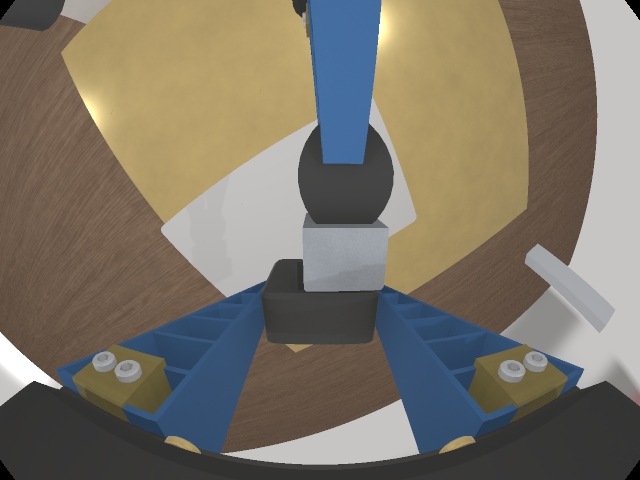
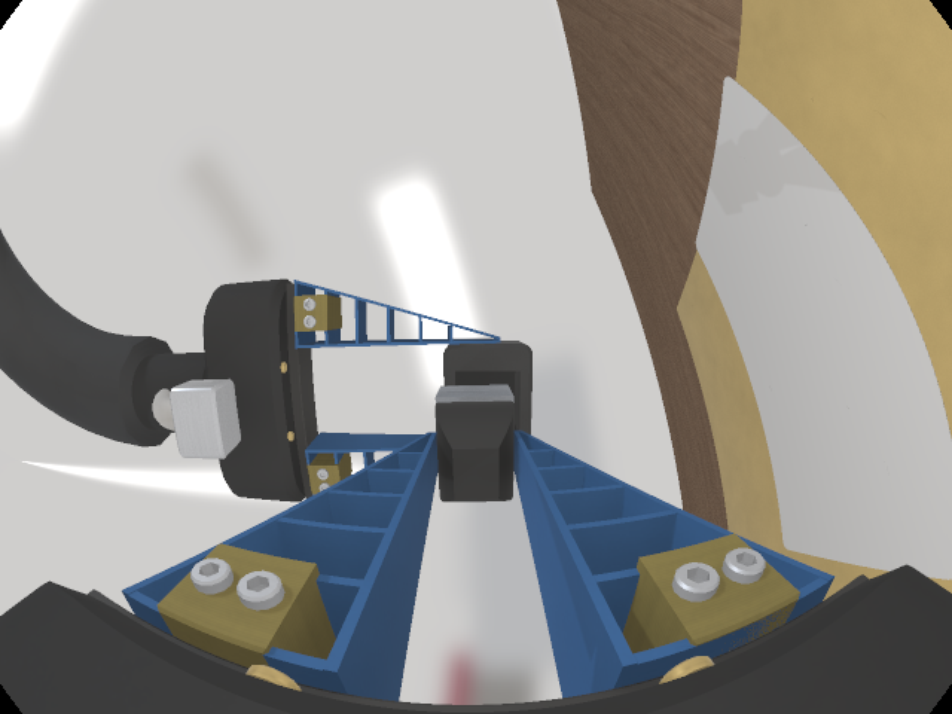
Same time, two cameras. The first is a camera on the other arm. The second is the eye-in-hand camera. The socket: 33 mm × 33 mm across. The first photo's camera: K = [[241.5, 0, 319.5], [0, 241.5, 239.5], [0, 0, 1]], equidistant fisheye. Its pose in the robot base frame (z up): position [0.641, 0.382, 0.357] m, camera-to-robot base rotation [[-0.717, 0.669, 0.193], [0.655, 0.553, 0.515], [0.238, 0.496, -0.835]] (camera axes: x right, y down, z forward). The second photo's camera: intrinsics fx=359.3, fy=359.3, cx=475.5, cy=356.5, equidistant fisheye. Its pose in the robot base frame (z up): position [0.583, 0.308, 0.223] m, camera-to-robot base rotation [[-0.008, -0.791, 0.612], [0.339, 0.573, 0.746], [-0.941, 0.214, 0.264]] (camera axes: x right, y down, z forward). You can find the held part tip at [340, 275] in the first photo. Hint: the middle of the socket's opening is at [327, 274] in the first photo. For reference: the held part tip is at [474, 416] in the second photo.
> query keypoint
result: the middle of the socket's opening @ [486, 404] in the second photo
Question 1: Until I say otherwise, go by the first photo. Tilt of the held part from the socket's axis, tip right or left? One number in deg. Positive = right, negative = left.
0
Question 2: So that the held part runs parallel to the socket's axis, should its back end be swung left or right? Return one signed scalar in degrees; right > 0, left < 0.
0
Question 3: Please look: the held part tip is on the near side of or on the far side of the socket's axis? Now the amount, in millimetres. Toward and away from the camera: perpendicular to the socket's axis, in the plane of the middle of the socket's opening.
5.4 mm to the near side
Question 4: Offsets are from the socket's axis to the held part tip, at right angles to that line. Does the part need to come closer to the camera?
No.
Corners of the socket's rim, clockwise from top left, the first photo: [296, 261], [356, 261], [367, 289], [289, 290]
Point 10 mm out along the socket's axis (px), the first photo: [328, 254]
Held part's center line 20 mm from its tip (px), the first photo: [341, 233]
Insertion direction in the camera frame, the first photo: [0.00, 0.96, 0.28]
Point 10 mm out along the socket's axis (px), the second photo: [487, 409]
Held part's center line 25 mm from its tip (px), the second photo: [475, 433]
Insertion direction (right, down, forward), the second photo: [-0.01, -0.11, 0.99]
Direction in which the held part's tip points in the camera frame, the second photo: [-0.01, -0.11, 0.99]
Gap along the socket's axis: 2.0 mm
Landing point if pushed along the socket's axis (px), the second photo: [474, 415]
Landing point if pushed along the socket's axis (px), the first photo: [340, 279]
